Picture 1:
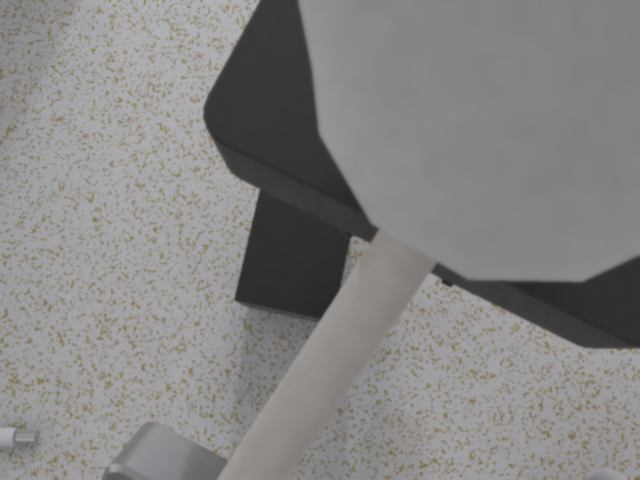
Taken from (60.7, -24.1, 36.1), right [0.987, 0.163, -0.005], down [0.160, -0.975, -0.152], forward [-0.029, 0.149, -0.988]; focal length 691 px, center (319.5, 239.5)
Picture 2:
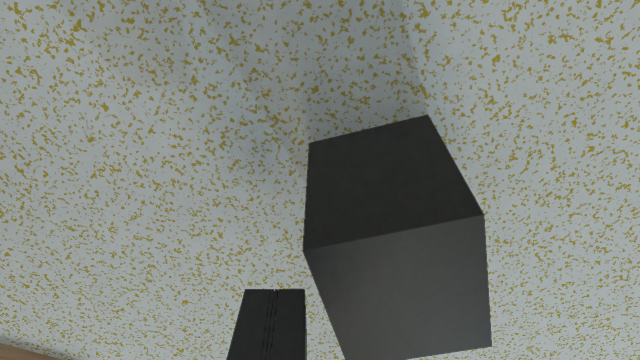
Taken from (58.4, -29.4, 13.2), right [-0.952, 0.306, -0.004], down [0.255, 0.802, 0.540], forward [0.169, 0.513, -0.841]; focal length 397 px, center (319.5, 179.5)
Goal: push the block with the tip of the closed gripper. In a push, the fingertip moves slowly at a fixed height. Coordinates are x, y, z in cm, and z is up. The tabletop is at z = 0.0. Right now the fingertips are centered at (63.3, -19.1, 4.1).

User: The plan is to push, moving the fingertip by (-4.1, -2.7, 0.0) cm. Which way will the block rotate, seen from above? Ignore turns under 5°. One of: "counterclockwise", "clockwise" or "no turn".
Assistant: clockwise

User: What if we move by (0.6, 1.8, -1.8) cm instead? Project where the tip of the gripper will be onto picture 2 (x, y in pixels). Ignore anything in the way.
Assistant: (283, 306)
